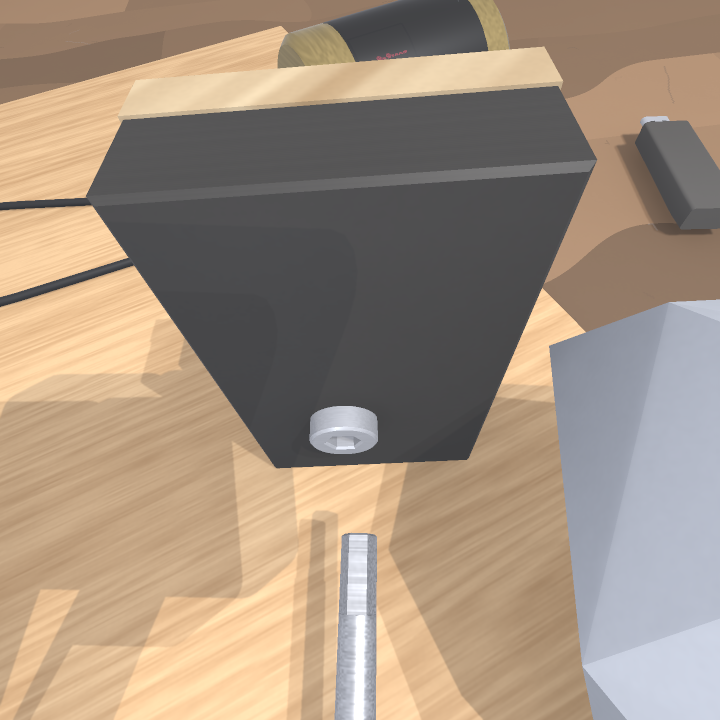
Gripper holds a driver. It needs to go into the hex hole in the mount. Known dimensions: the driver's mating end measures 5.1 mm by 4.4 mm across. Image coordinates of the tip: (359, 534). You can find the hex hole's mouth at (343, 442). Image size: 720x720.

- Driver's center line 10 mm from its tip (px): (357, 613)
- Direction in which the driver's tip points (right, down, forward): [0.02, -0.89, 0.45]
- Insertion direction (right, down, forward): [-0.02, -0.84, 0.54]
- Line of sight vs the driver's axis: 85°
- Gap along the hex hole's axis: 13.5 mm
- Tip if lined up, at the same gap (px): (344, 532)
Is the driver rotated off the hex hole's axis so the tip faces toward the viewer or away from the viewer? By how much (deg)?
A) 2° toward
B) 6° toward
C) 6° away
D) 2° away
B
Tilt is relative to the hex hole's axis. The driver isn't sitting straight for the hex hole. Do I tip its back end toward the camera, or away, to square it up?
Toward
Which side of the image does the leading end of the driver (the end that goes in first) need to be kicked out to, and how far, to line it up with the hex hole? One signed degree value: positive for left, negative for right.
3°
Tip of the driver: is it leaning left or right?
Right.
